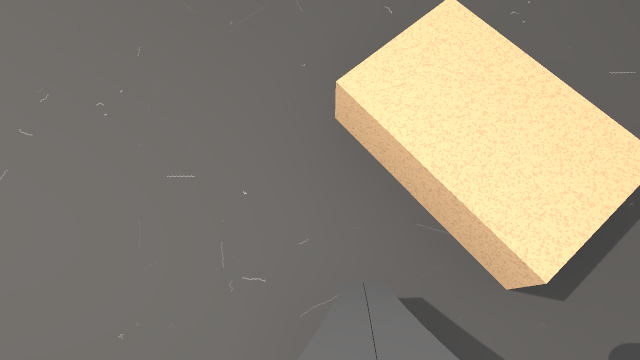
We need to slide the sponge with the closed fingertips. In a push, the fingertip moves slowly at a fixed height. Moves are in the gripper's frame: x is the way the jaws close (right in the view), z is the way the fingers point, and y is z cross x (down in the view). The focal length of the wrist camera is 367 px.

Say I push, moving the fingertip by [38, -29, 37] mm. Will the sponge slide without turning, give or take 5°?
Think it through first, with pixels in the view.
The push goes from [362, 290] to [465, 148].
In the view, it goes mostly up.
The center of mass is at [477, 135]. Projected to the push's height, it's at [483, 127].
The push's line passes through the center of mass.
Pushing up, through the center of mass, slides it with almost no turn.
Answer: Yes
